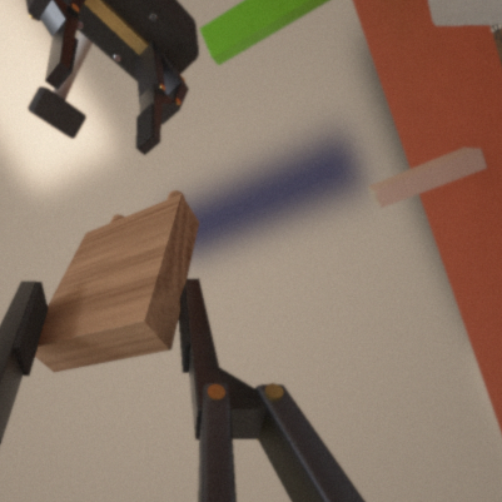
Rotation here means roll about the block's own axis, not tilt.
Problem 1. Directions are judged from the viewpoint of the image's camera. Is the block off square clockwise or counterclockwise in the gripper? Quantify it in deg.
Counterclockwise, 31.4 deg

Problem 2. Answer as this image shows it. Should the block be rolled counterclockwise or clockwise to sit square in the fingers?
Clockwise
